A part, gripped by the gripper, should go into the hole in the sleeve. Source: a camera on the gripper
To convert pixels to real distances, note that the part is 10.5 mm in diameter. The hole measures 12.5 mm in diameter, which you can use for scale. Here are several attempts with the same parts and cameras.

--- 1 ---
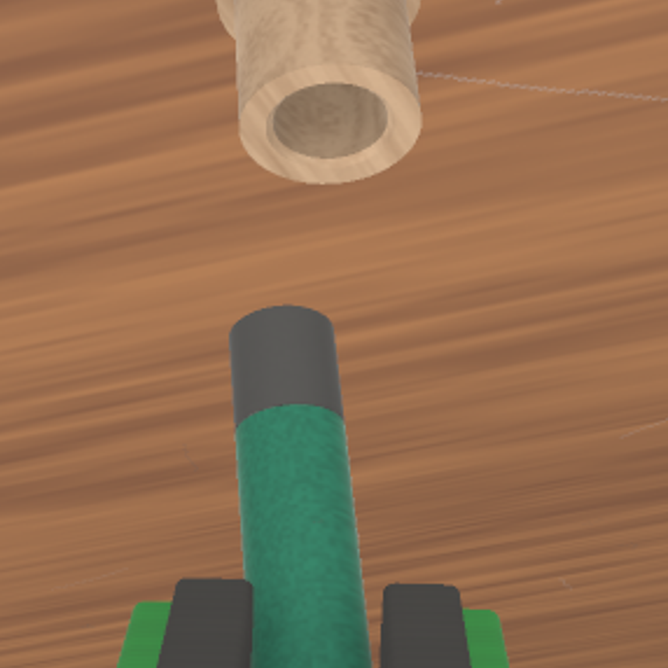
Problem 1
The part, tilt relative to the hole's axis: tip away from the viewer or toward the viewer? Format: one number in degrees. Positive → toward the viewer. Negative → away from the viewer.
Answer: -1
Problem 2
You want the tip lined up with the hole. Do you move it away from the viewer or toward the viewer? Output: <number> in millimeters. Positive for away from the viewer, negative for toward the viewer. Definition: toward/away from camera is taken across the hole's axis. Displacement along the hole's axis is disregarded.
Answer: -2.9

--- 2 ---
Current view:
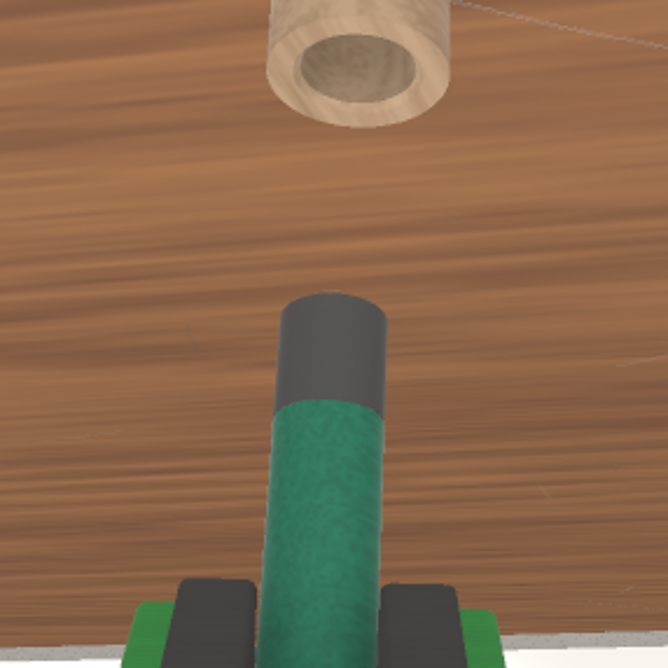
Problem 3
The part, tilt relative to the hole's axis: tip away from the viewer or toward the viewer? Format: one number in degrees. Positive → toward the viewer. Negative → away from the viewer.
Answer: -2
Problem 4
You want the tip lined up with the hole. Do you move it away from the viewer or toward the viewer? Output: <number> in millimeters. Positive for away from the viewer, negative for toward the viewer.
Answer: -0.5
